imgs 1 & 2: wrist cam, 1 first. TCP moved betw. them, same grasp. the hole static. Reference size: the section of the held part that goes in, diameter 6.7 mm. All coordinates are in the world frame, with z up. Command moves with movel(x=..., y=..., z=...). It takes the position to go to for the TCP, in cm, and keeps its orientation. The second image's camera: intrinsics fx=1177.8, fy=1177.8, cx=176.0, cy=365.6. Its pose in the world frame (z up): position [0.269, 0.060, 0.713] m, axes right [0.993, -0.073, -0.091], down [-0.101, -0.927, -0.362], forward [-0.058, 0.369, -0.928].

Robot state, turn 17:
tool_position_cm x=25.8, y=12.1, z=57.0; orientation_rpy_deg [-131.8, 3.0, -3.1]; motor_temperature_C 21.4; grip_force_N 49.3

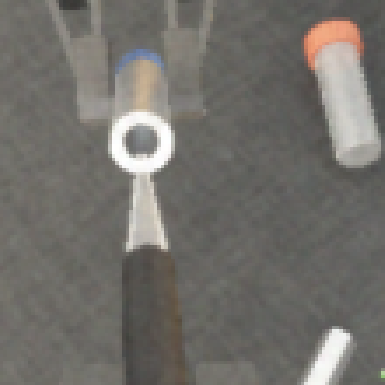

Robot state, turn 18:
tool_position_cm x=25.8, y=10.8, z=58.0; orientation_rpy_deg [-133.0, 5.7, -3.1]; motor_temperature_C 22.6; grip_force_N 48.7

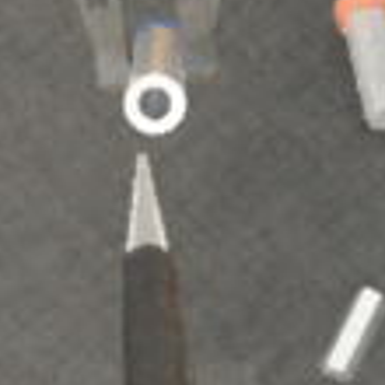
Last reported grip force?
48.7 N
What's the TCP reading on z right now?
58.0 cm
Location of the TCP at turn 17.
x=25.8, y=12.1, z=57.0
